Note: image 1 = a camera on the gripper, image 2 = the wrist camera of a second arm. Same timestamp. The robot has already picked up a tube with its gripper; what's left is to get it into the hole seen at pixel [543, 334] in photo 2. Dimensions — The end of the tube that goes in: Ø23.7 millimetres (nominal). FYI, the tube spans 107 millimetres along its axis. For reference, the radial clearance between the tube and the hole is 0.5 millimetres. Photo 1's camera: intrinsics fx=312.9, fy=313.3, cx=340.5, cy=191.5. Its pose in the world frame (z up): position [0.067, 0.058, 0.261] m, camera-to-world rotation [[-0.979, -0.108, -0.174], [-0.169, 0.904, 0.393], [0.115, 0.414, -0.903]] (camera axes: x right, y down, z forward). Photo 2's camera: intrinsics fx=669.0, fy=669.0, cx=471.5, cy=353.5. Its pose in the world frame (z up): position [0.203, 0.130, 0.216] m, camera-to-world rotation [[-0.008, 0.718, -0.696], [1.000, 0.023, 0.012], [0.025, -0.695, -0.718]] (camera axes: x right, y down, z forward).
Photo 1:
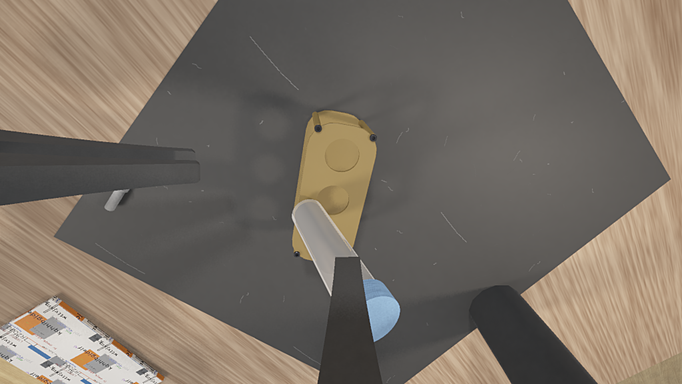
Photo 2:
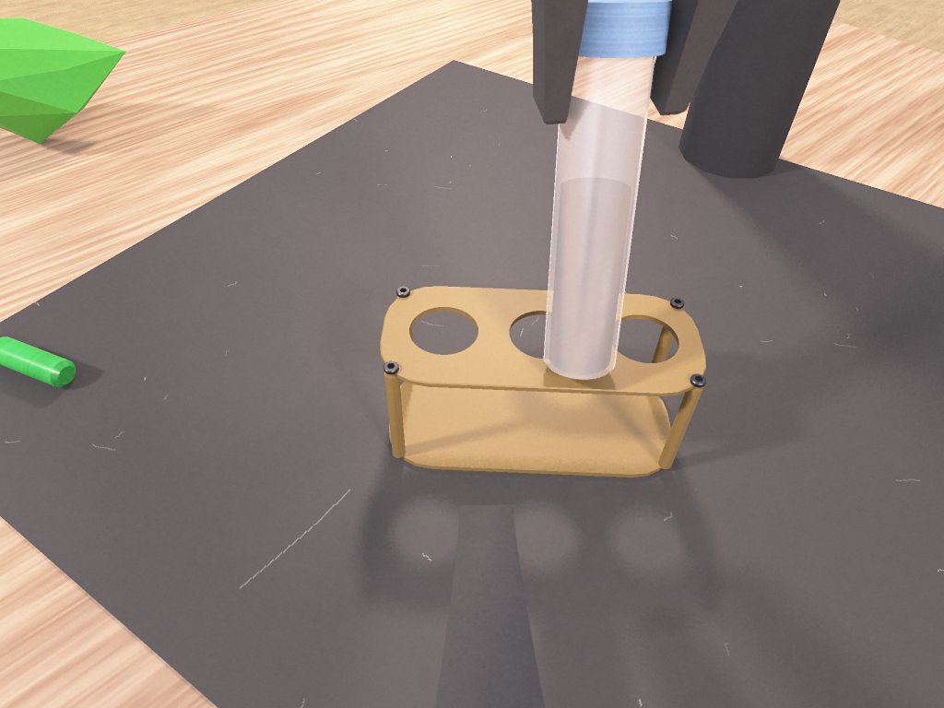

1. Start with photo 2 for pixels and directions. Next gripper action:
Tilt the tube's rear end 4° to the right and 14° toward the viewer, pivoting on its tip. Move the tube 13 mm to the left and 16 mm away from the viewer. Then slide it straight in.
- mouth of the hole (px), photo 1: (332, 200)
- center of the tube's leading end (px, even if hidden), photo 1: (307, 213)
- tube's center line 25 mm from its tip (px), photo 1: (317, 230)
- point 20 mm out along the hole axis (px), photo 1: (335, 213)
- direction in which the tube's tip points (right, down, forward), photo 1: [-0.37, -0.40, 0.84]
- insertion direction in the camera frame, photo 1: [-0.12, -0.41, 0.90]
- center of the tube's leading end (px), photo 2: (579, 362)
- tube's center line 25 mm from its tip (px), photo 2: (585, 294)
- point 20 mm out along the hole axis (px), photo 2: (549, 291)
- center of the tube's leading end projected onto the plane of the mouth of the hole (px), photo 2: (577, 372)
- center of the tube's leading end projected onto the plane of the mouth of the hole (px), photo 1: (307, 210)

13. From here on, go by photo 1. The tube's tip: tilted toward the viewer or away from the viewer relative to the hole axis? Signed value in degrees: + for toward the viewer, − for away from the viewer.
2

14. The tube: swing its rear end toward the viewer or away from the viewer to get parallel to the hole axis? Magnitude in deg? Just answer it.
2° toward

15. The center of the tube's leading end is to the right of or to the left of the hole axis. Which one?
left

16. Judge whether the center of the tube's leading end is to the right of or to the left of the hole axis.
left
